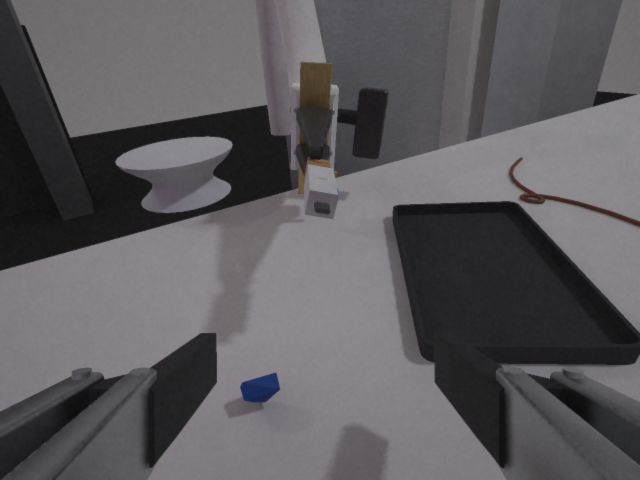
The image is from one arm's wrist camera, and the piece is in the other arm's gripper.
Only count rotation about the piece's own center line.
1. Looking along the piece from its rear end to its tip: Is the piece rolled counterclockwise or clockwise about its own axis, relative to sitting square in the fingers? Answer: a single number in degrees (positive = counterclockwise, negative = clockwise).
9

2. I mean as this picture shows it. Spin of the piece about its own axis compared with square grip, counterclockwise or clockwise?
clockwise

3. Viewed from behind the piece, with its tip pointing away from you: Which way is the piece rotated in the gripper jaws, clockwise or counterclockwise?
counterclockwise

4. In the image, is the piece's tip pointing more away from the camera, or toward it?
toward
